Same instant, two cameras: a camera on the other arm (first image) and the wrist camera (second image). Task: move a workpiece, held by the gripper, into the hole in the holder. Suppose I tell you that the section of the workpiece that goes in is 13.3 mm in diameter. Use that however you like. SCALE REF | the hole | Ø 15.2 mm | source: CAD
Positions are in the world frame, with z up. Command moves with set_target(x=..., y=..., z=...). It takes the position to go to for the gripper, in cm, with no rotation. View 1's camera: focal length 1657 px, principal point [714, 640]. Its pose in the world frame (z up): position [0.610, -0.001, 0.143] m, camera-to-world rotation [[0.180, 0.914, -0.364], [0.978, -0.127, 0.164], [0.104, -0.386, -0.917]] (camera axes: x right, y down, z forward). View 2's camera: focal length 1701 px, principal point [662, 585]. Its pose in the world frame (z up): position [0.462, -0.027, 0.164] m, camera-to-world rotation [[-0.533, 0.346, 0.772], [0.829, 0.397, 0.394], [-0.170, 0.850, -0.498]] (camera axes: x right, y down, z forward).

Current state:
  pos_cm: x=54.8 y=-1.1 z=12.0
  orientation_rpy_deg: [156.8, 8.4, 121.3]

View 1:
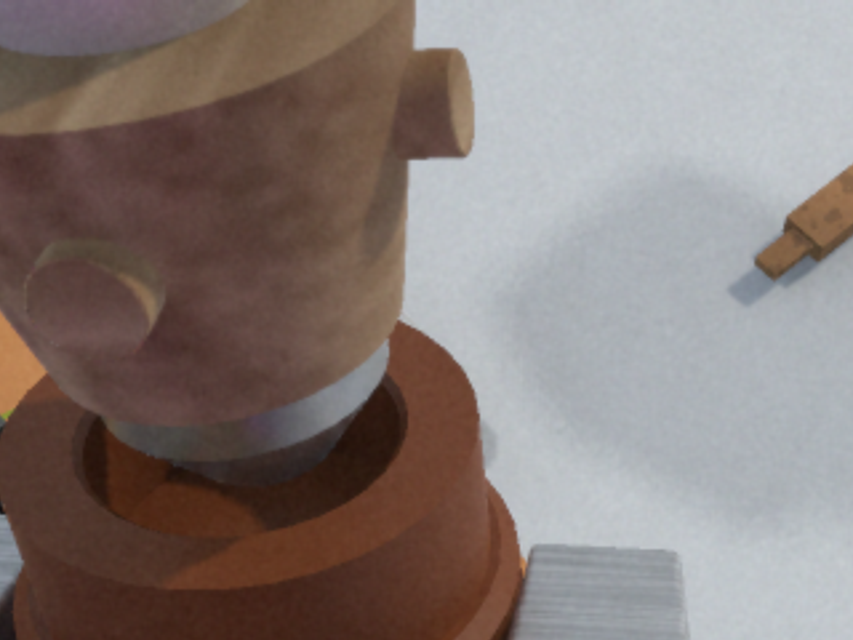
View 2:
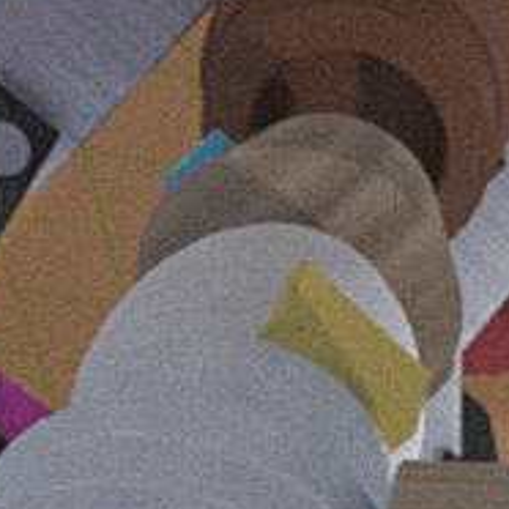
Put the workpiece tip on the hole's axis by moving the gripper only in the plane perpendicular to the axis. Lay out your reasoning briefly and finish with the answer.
Now at x=54.8 y=-1.1 z=12.0
Move by x=-0.2 y=-0.1 z=-0.1
x: 54.8 - 0.2 = 54.6
y: -1.1 - 0.1 = -1.2
z: 12.0 - 0.1 = 11.9
=> set_target(x=54.6, y=-1.2, z=11.9)
